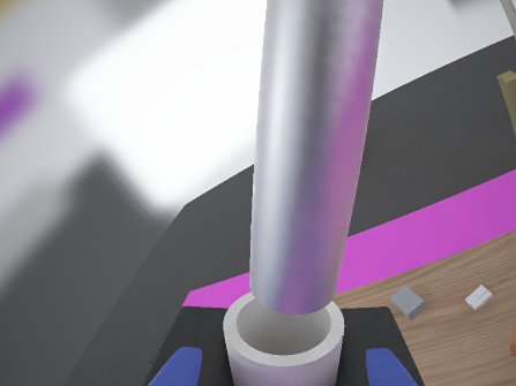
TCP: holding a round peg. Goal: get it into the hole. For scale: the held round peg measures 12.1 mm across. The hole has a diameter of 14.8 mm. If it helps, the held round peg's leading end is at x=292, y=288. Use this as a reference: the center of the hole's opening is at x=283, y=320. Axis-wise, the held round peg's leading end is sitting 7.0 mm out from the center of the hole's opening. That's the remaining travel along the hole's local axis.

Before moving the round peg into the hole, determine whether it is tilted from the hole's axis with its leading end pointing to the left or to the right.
left
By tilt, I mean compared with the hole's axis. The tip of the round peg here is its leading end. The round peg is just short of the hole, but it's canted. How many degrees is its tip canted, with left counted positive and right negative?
+5.2°
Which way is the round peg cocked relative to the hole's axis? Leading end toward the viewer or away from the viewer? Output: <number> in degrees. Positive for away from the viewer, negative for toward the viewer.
3.6
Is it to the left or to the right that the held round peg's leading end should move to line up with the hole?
left
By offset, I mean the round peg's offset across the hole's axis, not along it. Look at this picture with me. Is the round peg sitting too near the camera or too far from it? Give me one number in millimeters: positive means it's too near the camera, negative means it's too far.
+0.8 mm
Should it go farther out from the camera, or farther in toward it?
Farther out from the camera, 0.8 mm.
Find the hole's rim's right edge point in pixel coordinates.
x=330, y=319
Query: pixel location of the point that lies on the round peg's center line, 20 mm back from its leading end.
x=309, y=148
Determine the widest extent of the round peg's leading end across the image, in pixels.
76
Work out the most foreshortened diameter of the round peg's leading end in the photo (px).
48
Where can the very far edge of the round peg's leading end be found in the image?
x=291, y=266
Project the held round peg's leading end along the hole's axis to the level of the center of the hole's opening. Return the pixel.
x=292, y=323
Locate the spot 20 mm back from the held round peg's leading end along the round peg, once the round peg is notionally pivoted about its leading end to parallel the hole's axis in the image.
x=292, y=145
